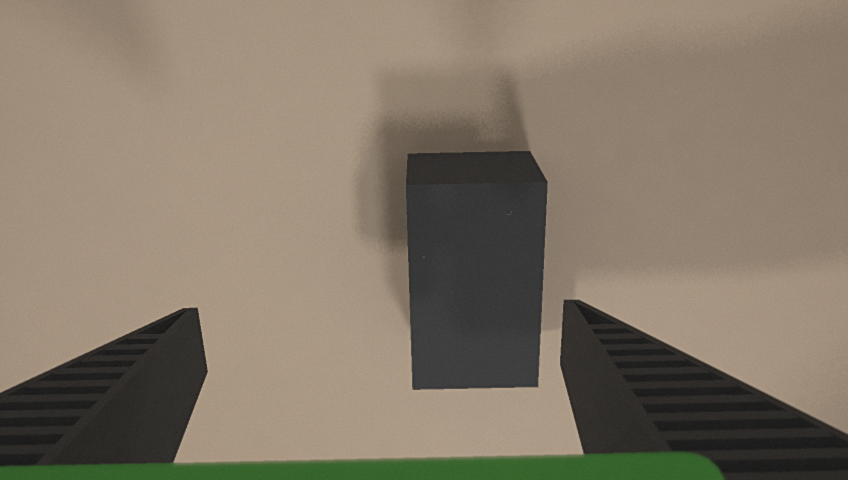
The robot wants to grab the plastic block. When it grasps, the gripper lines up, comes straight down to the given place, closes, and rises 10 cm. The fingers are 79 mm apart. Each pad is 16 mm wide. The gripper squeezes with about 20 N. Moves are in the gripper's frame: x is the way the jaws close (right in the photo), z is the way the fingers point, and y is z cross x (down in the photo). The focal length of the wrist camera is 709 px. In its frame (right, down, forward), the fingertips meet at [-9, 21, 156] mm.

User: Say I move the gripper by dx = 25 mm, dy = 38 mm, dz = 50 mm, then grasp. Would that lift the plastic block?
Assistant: Yes.
